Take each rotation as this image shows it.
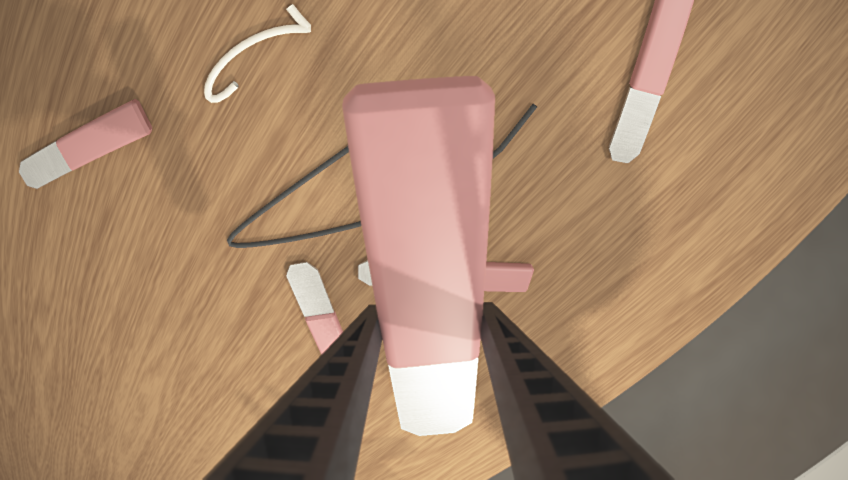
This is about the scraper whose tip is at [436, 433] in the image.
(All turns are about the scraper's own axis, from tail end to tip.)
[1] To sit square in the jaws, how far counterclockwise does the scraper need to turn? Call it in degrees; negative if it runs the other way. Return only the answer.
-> -4
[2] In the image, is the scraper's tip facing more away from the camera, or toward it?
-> Away
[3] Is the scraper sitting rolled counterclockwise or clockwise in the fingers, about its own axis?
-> Counterclockwise
